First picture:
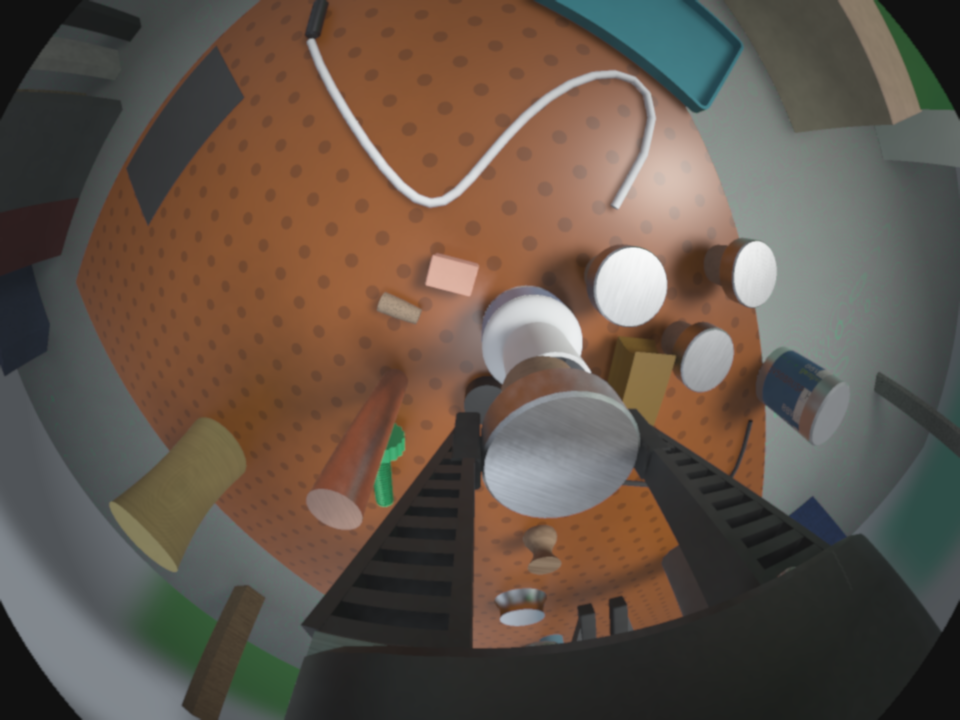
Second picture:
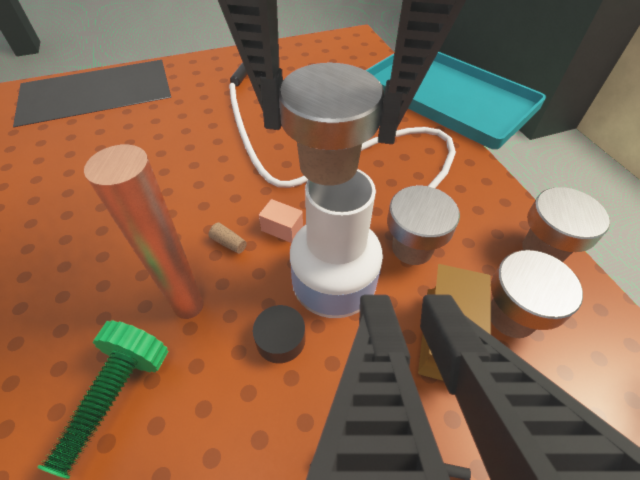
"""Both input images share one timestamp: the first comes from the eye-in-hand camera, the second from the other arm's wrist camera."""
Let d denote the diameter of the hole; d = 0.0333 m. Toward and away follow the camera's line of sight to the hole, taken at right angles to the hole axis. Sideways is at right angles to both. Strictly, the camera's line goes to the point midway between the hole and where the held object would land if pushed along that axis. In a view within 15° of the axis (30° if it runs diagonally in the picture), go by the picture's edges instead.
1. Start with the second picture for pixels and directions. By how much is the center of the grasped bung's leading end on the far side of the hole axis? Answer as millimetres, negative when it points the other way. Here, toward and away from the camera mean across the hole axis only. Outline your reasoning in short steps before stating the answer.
The second picture: leading end at (328, 165), hole at (340, 188)
The first picture: leading end at (540, 391), hole at (552, 393)
Let g be the gap along the axis, d the offset away from the second picture's camera, and s the offset to the right in the second picture
s ≈ -6.6 mm
In the second picture it looks 11.5 mm out along the axis: 0.71 g + 0.7 d + 0.02 s = 11.5
In the first picture it looks -2.3 mm out along the axis: 0.51 g - 0.82 d + 0.26 s = -2.3
Solving: g = 9.7 mm, d = 6.8 mm
=> +6.8
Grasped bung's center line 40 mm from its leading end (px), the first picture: (561, 458)
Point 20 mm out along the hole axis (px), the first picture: (562, 419)
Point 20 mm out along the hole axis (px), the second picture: (342, 158)
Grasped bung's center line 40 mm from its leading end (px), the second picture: (331, 95)
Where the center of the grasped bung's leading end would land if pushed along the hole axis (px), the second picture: (328, 178)
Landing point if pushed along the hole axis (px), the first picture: (536, 380)
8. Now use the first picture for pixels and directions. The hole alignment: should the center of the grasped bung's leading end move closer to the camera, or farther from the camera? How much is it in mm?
Farther, 8.3 mm
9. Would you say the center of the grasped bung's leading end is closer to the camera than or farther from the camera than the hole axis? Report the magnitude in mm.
Closer, 8.3 mm
